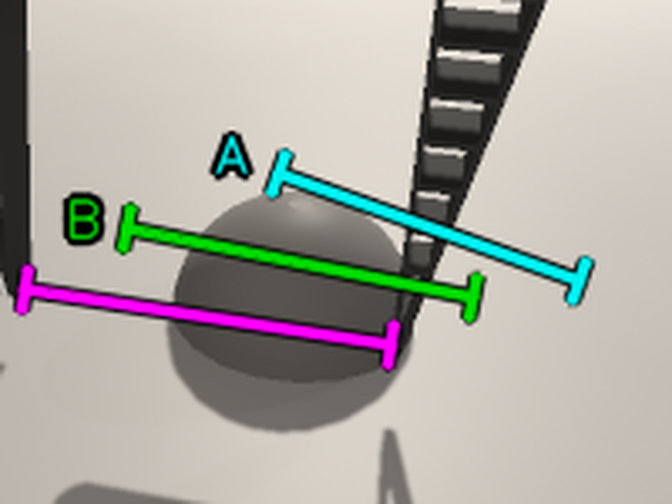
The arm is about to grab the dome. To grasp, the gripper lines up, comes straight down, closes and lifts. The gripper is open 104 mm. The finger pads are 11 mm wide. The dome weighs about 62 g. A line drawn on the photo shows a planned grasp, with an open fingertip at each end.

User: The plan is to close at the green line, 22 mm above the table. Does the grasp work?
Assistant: No.
